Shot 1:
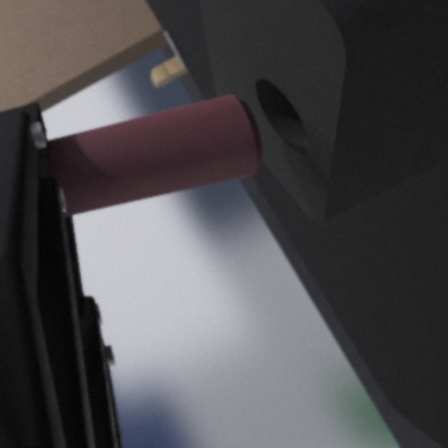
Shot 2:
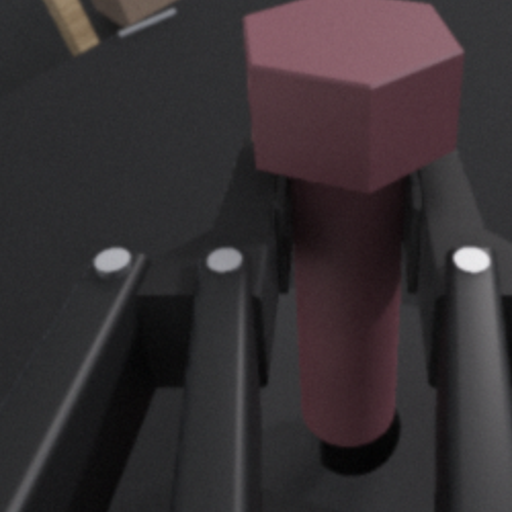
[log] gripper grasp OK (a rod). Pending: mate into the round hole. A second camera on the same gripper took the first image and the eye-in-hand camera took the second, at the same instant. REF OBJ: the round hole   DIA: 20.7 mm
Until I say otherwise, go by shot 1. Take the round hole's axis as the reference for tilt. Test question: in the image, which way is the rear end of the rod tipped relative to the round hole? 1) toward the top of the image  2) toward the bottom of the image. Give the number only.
1
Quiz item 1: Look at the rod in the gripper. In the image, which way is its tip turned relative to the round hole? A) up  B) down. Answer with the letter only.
B
